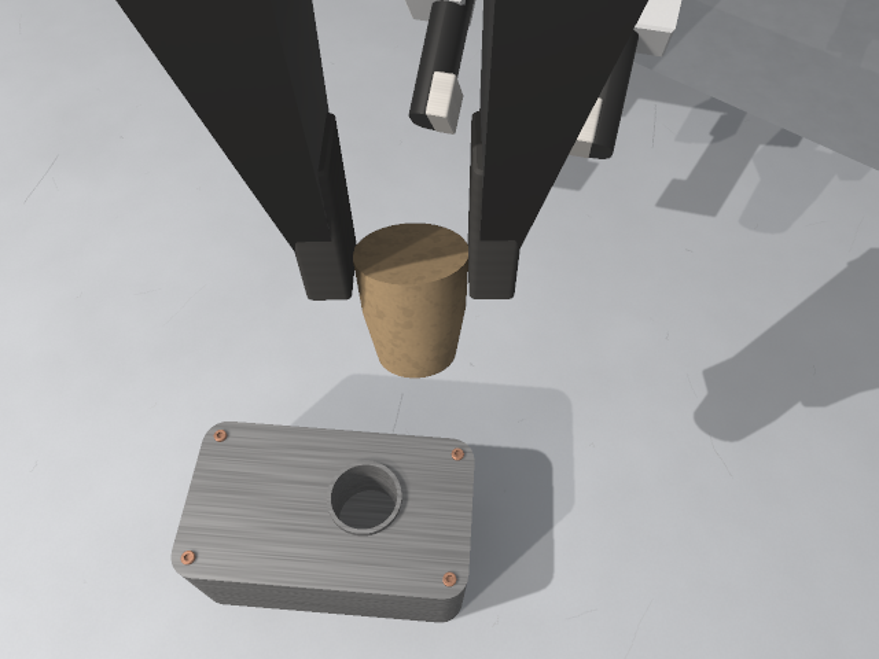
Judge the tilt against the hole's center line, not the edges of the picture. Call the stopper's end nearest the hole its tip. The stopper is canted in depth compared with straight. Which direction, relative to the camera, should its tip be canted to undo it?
Away from the camera
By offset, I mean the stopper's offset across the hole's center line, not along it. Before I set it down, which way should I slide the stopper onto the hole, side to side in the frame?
Left
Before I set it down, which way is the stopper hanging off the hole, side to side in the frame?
Right
